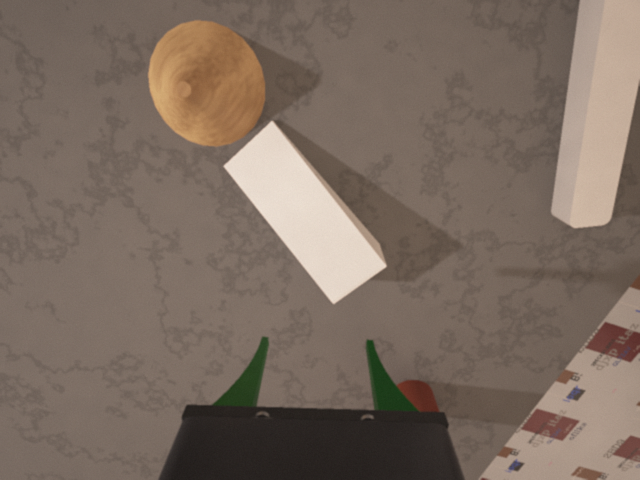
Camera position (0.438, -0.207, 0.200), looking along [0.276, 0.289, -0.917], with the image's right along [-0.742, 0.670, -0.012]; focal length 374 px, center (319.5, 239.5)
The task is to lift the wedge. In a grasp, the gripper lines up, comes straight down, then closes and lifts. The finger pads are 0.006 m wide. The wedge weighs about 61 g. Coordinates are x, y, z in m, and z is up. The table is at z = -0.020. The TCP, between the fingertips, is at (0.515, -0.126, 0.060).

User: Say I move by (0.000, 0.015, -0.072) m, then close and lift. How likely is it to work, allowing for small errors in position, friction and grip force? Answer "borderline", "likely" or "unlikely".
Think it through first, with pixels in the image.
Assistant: Open fingertips: (300, 283) and (369, 285)
Their height above the table: 0.008 m
Way in: clear.
The fingers overlap it by 0.023 m from their tips.
They only catch its edge, so the first finger pushes it aside.
Answer: unlikely

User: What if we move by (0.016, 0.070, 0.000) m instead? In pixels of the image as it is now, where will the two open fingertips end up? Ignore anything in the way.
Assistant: (341, 437) and (426, 440)

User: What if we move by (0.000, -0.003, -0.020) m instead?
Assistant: (270, 312) and (358, 314)

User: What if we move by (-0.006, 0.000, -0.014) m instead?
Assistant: (280, 315) and (372, 318)

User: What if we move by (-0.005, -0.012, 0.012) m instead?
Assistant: (252, 335) and (359, 338)

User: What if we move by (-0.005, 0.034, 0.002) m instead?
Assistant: (325, 380) and (419, 382)

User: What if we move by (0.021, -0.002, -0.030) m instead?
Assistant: (246, 322) and (327, 325)

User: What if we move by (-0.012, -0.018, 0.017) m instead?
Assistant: (252, 324) and (365, 327)

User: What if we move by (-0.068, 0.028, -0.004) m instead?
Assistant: (422, 290) and (523, 293)
